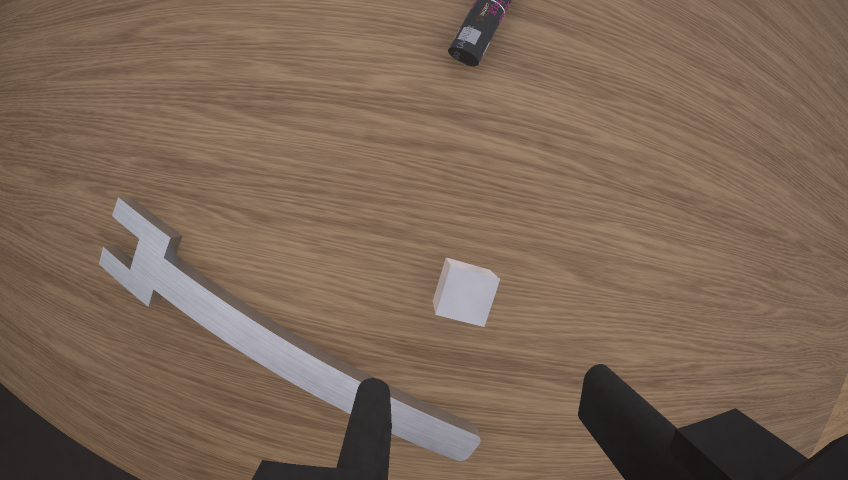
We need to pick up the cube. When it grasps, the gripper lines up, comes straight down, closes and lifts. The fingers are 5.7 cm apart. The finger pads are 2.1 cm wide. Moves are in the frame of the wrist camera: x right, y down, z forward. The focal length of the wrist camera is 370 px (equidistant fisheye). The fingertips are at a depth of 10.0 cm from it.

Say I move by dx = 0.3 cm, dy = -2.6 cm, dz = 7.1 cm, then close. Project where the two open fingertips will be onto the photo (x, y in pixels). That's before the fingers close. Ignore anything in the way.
[410, 286] and [530, 283]

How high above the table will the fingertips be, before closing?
0.8 cm

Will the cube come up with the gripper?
Yes.

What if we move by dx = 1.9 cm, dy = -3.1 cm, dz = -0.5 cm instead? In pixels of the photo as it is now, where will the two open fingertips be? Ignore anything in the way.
[462, 304] and [648, 293]

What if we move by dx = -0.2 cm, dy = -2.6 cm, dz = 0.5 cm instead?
[383, 314] and [572, 307]

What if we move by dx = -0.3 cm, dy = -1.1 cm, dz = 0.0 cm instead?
[378, 370] and [571, 360]

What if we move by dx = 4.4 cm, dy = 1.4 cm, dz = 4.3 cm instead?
[507, 390] and [625, 375]

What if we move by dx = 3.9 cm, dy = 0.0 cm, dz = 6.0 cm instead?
[491, 347] and [604, 337]

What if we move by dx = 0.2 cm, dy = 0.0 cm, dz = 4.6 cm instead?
[406, 358] and [541, 351]

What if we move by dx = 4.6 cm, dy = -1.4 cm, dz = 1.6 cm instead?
[536, 344] and [670, 328]
